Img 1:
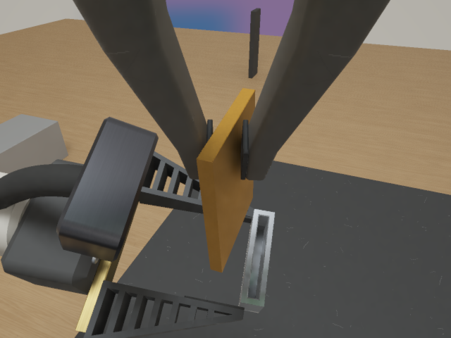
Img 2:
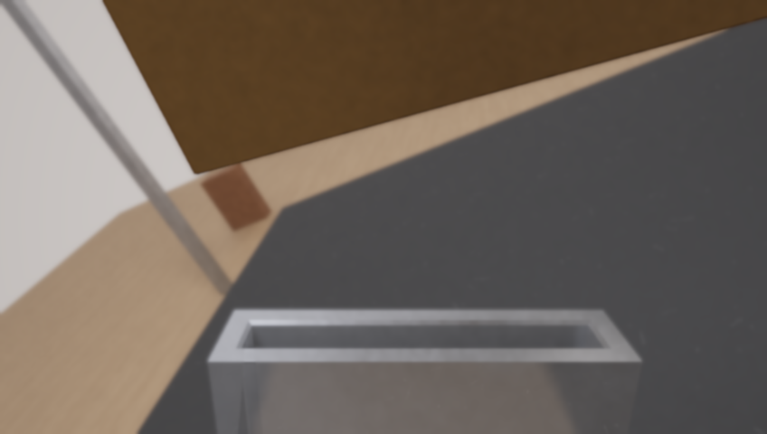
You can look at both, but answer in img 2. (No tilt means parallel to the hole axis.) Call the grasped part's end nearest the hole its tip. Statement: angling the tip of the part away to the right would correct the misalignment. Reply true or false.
false
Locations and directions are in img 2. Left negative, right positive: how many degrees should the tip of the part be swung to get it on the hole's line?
-17.5°
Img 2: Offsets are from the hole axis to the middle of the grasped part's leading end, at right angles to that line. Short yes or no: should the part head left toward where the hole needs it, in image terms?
Yes
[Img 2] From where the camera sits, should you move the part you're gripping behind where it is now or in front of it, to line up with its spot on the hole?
Behind
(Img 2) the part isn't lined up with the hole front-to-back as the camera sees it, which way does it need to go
back, away from the camera
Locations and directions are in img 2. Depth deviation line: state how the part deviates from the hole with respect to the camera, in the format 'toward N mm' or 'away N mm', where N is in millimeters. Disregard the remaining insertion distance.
toward 13.9 mm
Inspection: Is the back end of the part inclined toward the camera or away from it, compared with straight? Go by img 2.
The back end is inclined 8.4° toward the camera.
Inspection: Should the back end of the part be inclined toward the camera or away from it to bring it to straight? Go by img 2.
The back end should be inclined 8.4° away from the camera.
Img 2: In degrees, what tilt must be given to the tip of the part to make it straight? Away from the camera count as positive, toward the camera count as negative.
-8.4°
